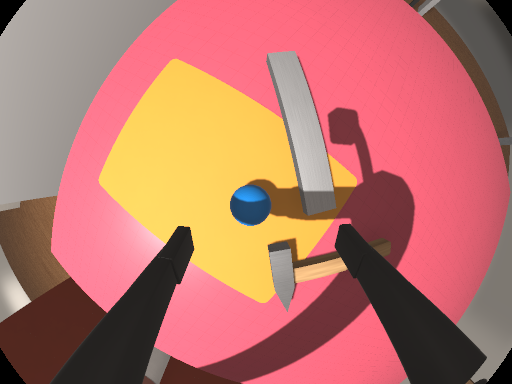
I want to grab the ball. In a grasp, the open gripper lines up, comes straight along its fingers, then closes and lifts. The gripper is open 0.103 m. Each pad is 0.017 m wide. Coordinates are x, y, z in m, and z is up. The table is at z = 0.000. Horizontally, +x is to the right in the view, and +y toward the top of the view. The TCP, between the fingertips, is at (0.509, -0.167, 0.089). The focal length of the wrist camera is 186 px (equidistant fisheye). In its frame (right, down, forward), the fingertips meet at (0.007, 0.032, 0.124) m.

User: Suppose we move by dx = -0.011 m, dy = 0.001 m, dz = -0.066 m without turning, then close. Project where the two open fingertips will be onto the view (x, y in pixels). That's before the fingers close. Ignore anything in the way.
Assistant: (201, 216) and (299, 216)

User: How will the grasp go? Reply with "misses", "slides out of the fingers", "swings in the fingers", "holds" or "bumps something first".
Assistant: holds

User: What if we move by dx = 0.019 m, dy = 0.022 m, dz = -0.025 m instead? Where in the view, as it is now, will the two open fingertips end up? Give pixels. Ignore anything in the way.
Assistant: (222, 203) and (345, 201)

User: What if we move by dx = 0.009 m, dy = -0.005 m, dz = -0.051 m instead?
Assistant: (217, 227) and (322, 225)

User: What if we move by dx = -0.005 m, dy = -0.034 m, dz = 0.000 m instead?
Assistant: (191, 279) and (325, 276)

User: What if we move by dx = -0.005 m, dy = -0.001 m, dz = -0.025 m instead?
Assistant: (195, 230) and (318, 228)
